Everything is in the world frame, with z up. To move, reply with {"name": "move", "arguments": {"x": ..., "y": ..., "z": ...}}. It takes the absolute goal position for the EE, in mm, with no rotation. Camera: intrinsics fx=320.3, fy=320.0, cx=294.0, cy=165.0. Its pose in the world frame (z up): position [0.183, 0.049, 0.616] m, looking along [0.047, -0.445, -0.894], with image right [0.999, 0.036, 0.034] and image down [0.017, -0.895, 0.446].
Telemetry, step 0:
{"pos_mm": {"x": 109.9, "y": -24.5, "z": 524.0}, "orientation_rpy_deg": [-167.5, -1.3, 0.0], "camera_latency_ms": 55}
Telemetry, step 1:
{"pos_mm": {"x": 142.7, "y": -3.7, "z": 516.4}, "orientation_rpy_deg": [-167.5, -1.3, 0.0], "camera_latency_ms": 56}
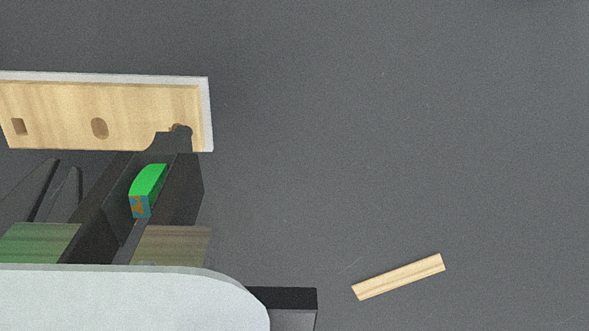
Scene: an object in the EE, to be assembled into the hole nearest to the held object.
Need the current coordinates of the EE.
{"x": 142.7, "y": -3.7, "z": 516.4}
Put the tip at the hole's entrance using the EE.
{"name": "move", "arguments": {"x": 138.4, "y": -4.1, "z": 514.0}}
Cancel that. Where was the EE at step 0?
{"x": 109.9, "y": -24.5, "z": 524.0}
